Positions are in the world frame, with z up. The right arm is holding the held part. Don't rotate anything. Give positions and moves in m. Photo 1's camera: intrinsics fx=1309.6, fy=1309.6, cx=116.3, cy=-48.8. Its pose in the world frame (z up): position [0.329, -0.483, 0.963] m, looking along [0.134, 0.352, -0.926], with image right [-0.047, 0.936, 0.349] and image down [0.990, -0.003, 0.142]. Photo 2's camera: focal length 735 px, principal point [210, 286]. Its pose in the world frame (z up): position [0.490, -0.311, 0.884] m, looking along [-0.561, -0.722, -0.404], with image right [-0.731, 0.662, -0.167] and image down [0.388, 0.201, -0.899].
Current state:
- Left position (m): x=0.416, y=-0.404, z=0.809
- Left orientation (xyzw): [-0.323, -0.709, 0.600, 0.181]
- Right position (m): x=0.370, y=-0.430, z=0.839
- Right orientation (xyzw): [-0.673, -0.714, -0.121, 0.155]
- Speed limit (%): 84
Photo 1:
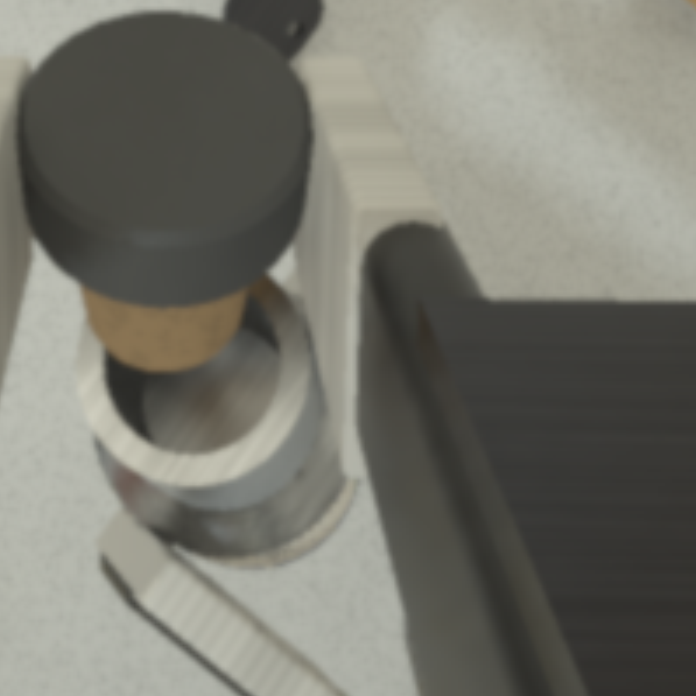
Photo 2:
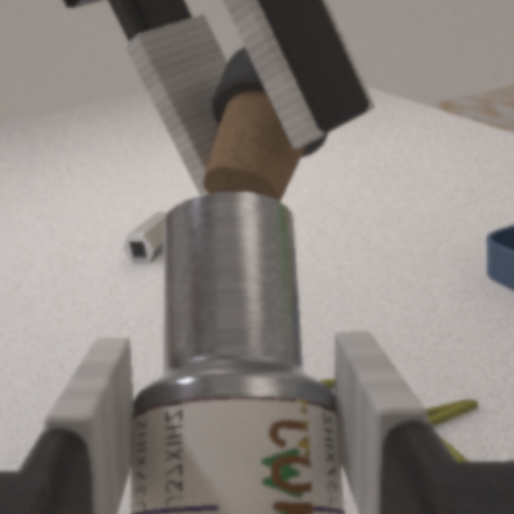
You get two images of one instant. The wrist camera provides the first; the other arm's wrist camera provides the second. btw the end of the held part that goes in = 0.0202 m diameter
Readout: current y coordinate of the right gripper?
-0.430
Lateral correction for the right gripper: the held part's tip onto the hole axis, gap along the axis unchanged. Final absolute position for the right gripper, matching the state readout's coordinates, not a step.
x=0.374, y=-0.429, z=0.843
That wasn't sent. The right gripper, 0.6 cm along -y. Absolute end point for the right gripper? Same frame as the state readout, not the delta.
x=0.370, y=-0.436, z=0.839
